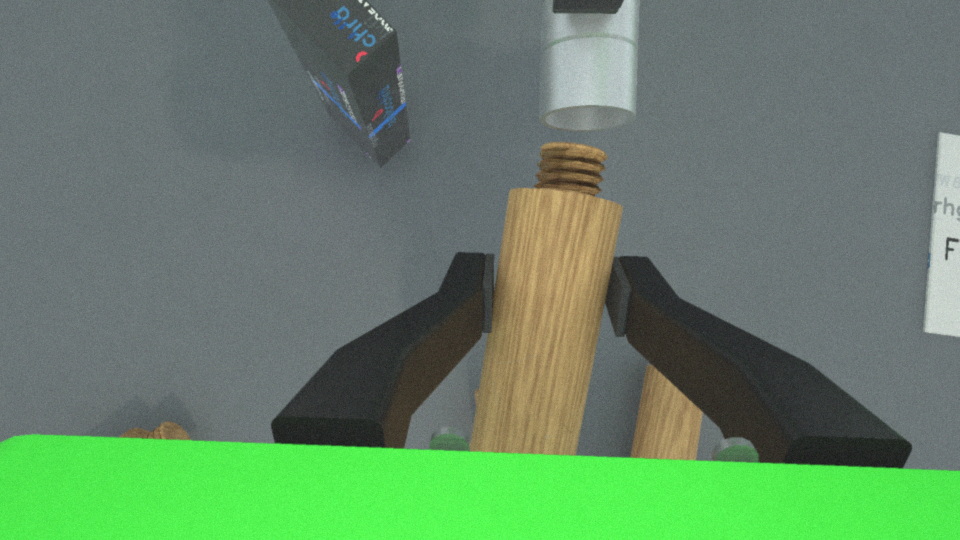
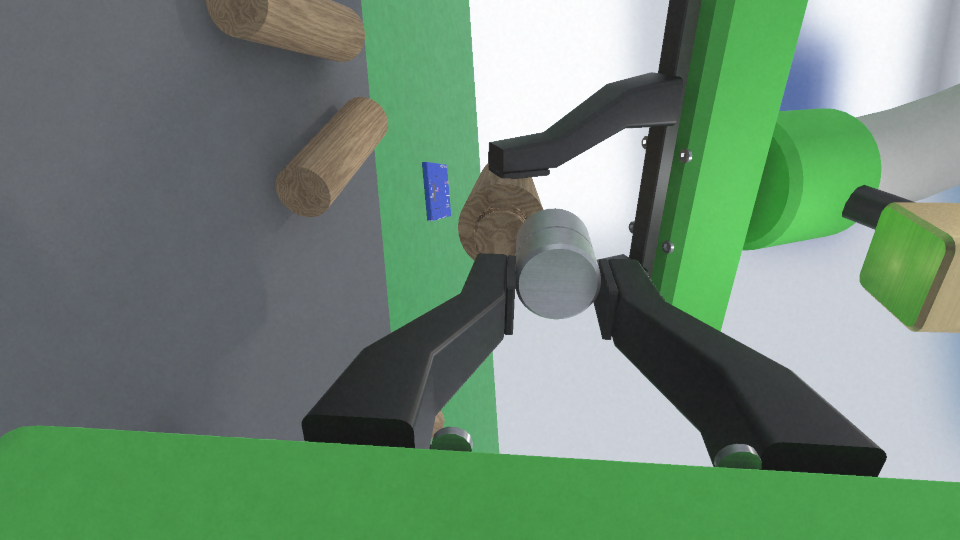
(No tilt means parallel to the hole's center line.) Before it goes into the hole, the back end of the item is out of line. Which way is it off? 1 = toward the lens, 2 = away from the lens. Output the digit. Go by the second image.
2
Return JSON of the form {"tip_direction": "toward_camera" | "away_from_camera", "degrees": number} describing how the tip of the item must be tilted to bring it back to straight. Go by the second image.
{"tip_direction": "away_from_camera", "degrees": 8.0}
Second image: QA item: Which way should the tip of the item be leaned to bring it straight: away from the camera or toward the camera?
The tip should be leaned 8.0° away from the camera.
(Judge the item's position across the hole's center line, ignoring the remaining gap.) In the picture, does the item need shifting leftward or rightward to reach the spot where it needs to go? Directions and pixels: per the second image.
It needs shifting rightward.
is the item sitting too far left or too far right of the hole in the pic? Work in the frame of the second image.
too far left
